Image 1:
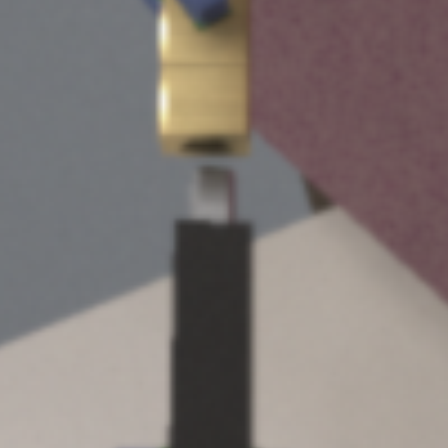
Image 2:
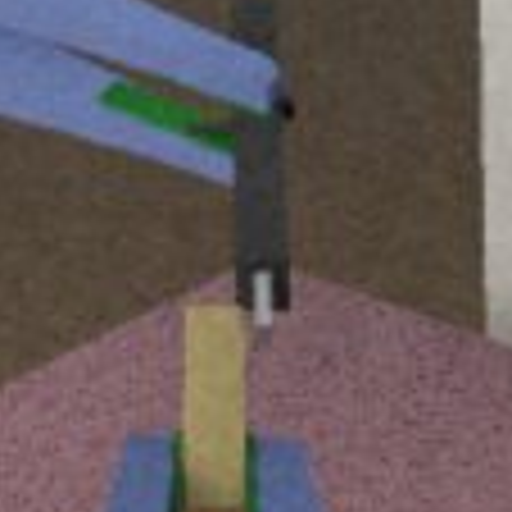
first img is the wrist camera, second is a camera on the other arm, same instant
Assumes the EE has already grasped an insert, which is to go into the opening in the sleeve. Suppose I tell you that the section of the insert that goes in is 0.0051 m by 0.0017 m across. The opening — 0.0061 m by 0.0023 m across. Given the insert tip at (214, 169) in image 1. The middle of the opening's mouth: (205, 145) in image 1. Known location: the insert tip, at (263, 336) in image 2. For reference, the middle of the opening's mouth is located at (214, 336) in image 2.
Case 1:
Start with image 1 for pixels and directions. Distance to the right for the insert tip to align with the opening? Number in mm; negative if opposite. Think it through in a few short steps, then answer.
Tip at (214, 169), opening at (205, 145)
Gap along the axis ≈ 0.7 mm
Pushed straight in, it lands at (214, 163)
Its miss has a component of 9.2 px to the right
Scale that way ≈ 8.89 px/mm
Offset = 9.2 / 8.89 = 1.0 mm
So: -1.0
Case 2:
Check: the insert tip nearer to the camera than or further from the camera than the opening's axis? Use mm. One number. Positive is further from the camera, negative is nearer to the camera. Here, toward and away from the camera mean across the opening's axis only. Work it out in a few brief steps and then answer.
Image 1: tip at (214, 169), opening at (205, 145)
Image 2: tip at (263, 336), opening at (214, 336)
Let g be the gap along the axis, d the offset away from image 1's camera, and s the offset to the right in image 1
s ≈ 1.0 mm
In image 1 it looks 2.6 mm out along the axis: 0.93 g + 0.37 d = 2.6
In image 2 it looks 5.4 mm across the axis (right is positive): 1.0 d + 0.05 s = 5.4
Solving: g = 0.7 mm, d = 5.4 mm
So: 5.4
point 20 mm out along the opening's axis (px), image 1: (202, 327)
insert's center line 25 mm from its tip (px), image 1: (211, 395)
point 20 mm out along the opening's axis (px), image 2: (215, 201)
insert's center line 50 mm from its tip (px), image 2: (255, 41)
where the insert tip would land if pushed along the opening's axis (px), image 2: (264, 342)
